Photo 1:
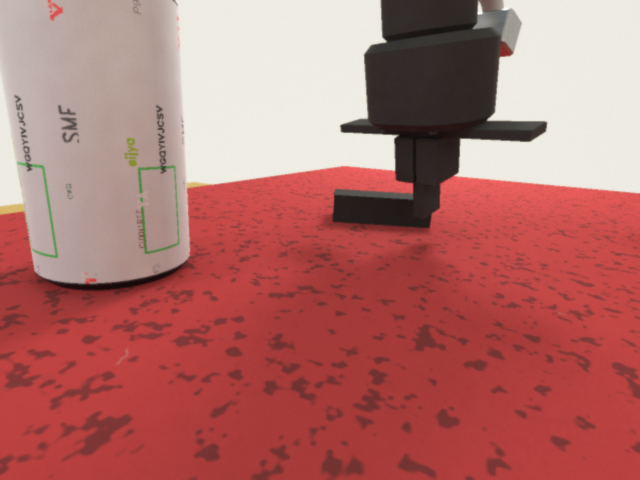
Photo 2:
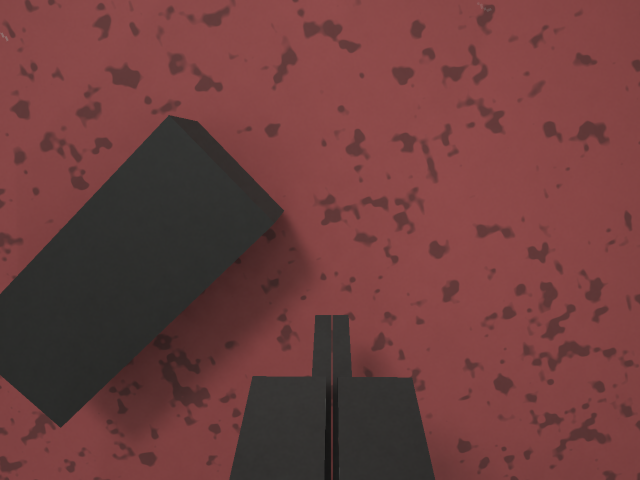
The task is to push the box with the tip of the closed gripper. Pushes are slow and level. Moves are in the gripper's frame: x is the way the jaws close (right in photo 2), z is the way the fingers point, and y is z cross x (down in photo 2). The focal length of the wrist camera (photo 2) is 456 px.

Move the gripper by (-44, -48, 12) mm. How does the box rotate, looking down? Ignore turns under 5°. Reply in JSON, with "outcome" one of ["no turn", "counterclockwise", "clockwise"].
{"outcome": "counterclockwise"}

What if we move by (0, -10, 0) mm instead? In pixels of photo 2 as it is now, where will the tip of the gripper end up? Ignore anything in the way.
(331, 315)

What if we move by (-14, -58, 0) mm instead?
(261, 118)

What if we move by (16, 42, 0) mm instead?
(384, 461)
